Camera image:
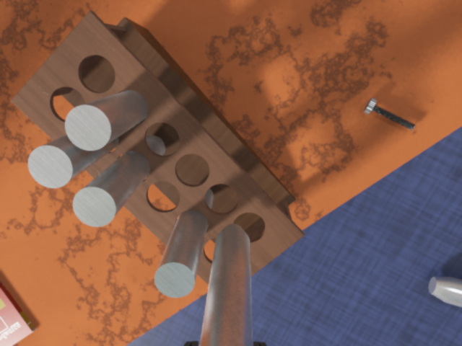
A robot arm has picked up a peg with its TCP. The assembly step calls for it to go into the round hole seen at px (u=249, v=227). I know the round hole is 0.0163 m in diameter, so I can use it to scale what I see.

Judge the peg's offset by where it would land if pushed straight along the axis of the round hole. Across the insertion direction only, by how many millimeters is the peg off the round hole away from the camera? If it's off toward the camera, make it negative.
-2.6 mm
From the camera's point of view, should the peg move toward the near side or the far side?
Toward the far side.
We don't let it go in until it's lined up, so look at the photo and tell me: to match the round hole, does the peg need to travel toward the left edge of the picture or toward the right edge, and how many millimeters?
Toward the right edge, 7.4 mm
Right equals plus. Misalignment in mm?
-7.4 mm
